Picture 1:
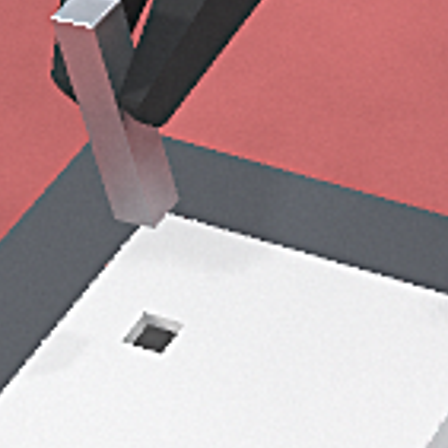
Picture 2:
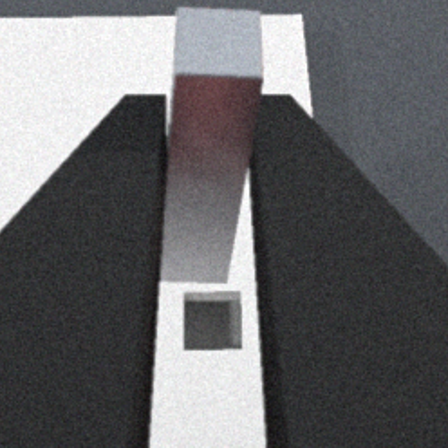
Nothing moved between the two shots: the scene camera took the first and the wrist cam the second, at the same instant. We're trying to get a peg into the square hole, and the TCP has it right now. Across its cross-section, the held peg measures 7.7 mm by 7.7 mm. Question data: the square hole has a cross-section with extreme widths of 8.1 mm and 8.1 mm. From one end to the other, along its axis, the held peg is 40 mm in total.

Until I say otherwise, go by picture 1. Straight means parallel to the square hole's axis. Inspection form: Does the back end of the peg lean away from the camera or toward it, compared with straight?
The back end leans 2° away from the camera.
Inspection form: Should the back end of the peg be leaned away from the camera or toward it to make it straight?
The back end should be leaned 2° toward the camera.
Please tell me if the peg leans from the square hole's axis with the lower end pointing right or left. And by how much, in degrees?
3° right
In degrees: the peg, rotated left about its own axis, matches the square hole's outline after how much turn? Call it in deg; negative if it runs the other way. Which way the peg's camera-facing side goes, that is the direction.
-1
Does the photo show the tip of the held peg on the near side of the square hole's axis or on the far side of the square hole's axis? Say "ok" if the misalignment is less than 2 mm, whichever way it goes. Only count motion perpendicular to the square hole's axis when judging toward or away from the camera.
ok
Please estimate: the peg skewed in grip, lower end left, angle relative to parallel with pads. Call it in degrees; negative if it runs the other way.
-4
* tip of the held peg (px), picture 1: [147, 210]
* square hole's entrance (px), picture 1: [153, 332]
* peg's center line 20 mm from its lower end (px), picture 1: [117, 111]
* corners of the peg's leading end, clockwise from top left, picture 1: [139, 191], [179, 200], [154, 229], [115, 219]
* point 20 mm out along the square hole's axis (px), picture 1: [132, 245]
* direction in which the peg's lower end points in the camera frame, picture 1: [0.08, 0.64, 0.76]
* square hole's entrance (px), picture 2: [212, 320]
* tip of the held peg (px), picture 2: [193, 251]
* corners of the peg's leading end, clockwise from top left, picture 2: [161, 220], [226, 222], [227, 284], [159, 282]
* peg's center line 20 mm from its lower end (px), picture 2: [204, 159]
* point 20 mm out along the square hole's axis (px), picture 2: [213, 251]
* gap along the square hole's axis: 26 mm
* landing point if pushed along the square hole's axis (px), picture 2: [195, 342]
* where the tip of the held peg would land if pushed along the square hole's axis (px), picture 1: [174, 325]
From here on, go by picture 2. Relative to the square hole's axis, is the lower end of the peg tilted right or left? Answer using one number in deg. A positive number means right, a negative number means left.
-4
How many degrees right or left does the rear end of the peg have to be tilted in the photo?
4° left.
